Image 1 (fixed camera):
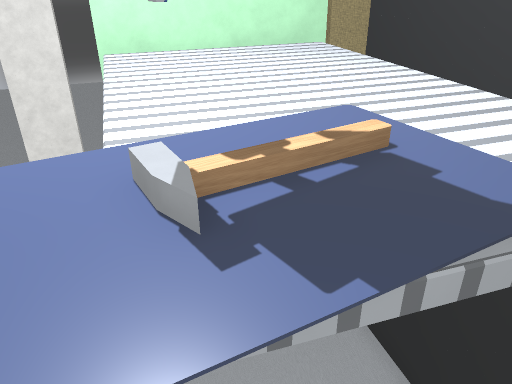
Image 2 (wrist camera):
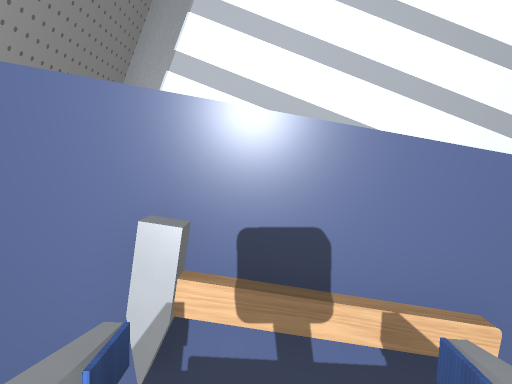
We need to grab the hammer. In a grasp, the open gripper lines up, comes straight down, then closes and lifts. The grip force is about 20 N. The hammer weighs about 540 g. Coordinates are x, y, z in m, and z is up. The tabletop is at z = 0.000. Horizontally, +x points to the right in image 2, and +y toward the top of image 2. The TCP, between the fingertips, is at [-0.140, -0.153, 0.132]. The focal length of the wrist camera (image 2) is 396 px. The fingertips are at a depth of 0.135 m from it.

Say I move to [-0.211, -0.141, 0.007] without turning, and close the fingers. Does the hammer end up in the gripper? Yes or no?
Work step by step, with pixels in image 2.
Open fingertips: [86, 238] and [245, 245]
Their height above the table: 0.007 m
Way in: clear.
The fingers overlap it by 0.020 m from their tips.
Width at the pads: 0.028 m
Once gripped, the pads press on it about 5° from head-on.
Weight: about 540 g
Center of mass: [177, 288], 0.031 m horizontally from the middle of where it's gripped
The pads can hold that.
Answer: Yes

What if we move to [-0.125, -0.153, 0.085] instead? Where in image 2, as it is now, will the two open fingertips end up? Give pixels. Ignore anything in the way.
[197, 296] and [424, 307]

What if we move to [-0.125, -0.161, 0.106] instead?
[190, 334] and [448, 347]
